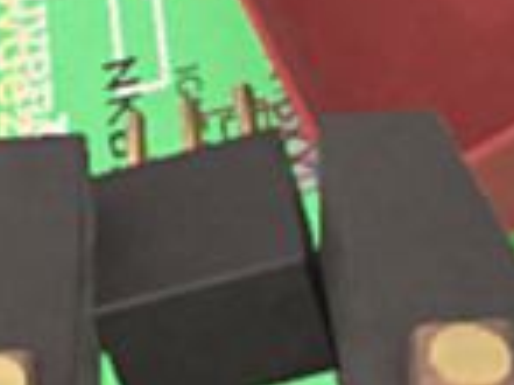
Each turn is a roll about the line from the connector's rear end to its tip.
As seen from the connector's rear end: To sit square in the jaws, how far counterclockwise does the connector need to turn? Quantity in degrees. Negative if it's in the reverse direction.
-13.4
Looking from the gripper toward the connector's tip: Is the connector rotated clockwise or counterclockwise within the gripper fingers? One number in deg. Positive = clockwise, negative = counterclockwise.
-13.4
